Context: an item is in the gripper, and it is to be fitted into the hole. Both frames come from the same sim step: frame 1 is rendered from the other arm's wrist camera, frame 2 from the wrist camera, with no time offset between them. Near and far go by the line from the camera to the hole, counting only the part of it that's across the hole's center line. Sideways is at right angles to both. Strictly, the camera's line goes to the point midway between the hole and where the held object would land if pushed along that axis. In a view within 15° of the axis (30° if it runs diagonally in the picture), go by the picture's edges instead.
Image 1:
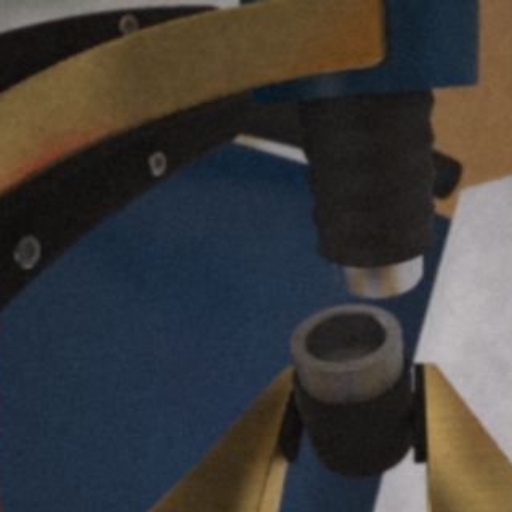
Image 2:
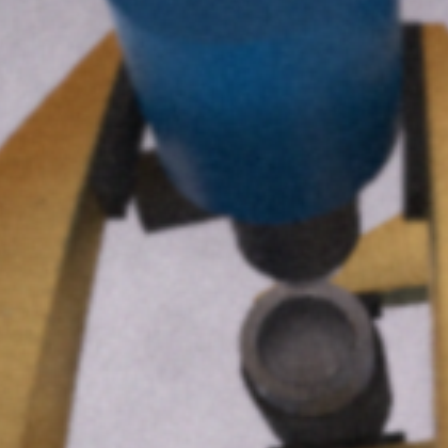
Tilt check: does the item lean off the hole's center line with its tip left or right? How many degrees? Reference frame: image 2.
Left, 3 deg

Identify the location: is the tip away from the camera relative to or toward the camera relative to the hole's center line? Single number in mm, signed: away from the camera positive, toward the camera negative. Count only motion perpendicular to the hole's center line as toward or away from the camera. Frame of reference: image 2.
6.2

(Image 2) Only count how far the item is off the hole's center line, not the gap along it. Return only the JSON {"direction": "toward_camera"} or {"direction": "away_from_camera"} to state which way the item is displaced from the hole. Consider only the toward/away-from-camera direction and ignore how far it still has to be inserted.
{"direction": "away_from_camera"}

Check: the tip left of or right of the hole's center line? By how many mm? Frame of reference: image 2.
Right, 3.3 mm

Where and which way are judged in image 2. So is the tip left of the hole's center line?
No
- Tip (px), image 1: (379, 275)
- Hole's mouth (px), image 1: (344, 334)
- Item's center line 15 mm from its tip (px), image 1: (370, 172)
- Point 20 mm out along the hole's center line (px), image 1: (328, 217)
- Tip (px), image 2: (302, 249)
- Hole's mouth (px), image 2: (304, 336)
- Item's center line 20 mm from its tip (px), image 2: (284, 155)
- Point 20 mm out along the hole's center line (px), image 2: (278, 265)
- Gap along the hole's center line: 11.6 mm
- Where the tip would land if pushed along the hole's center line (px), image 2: (314, 291)
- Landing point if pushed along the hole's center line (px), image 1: (385, 341)
